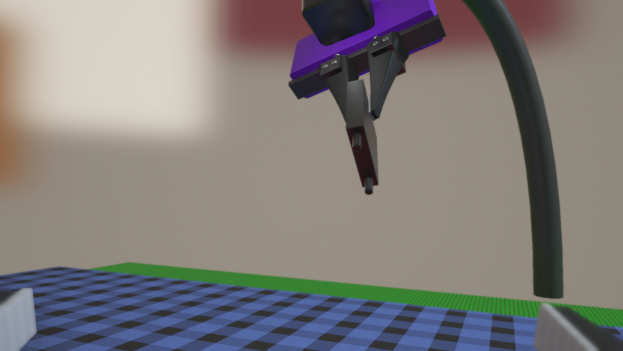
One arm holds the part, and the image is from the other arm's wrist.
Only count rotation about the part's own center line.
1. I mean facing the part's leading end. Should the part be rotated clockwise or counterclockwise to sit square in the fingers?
counterclockwise

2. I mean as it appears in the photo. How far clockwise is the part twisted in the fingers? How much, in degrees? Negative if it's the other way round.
14
